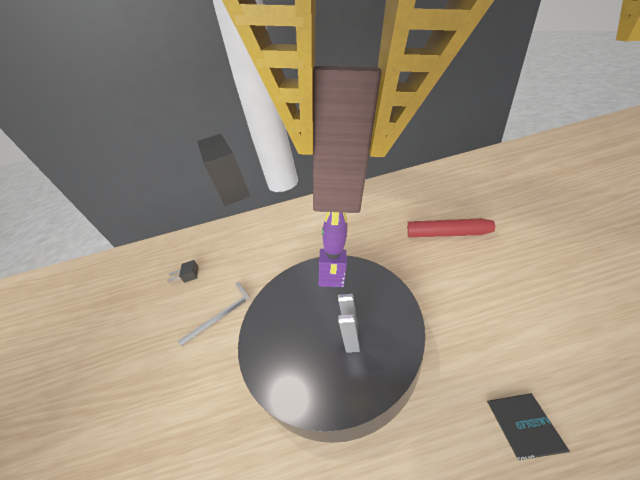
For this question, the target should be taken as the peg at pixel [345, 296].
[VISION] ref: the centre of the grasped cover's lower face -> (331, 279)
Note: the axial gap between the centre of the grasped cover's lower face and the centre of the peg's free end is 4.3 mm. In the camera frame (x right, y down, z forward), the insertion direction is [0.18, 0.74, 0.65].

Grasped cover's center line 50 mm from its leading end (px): (337, 195)
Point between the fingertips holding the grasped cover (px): (341, 150)
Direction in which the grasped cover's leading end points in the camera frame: [-0.02, 0.74, 0.67]
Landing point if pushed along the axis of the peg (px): (332, 285)
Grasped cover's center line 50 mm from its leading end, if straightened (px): (311, 195)
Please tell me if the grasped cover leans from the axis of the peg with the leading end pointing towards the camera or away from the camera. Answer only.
Away
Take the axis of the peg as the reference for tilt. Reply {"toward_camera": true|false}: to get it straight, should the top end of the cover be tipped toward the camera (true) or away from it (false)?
{"toward_camera": false}
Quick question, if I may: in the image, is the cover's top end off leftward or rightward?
It is off 11° rightward.
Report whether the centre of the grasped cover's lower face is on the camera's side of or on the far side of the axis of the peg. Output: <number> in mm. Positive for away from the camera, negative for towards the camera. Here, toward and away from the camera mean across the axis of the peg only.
+8.2
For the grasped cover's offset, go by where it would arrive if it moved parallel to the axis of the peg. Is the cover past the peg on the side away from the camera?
Yes
